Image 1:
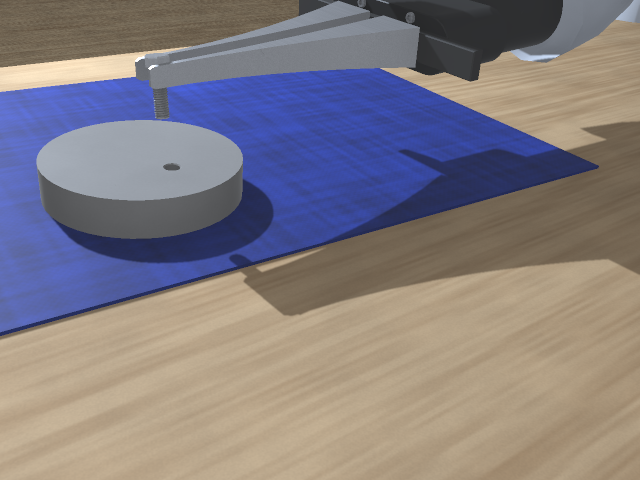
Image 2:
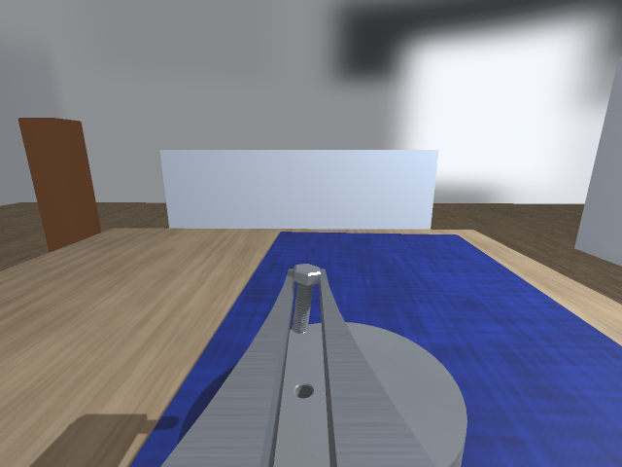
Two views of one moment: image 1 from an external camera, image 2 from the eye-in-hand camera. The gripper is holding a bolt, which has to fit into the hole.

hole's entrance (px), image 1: (172,166)
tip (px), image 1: (162,117)
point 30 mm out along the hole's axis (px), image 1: (170,98)
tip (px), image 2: (299,329)
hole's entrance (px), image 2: (303,390)
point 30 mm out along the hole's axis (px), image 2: (303,320)
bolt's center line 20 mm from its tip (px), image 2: (306,280)
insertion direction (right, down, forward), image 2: [0.00, 0.97, 0.26]
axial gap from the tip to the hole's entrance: 23.3 mm
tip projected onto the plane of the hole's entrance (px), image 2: (300,381)
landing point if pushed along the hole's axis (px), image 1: (164,170)
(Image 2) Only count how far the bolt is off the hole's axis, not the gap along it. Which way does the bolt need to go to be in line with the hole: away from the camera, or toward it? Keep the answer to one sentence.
It needs to go toward the camera.
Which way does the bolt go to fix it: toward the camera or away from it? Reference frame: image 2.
Toward the camera, 4.7 mm.
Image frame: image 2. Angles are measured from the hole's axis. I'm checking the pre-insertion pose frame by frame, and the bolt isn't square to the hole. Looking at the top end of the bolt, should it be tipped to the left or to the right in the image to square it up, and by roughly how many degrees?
To the left, about 7°
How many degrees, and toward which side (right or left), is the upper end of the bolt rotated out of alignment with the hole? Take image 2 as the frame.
7° to the right
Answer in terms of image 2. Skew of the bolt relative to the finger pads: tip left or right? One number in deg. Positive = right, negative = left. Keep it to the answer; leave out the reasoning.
-7
